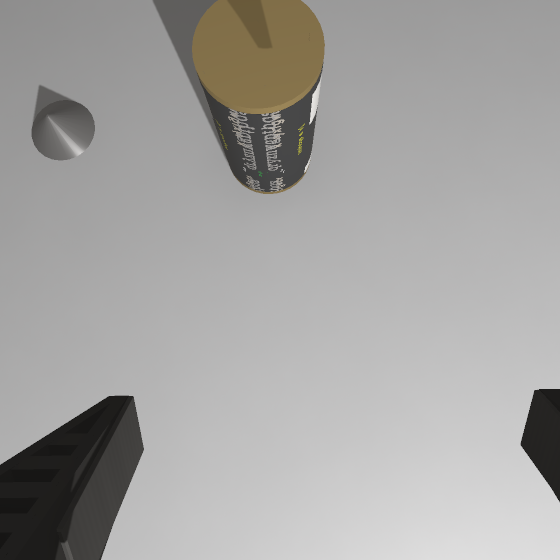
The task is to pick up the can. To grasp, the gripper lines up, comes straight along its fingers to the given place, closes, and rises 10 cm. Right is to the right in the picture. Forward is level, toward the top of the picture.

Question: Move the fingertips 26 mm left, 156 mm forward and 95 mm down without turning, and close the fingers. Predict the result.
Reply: It's held firmly, and lifts cleanly.

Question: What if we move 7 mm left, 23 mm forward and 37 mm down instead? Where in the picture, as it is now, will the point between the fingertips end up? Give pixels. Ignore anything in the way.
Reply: (296, 327)

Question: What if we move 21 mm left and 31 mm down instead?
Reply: (252, 399)

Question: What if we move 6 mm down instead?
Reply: (328, 414)
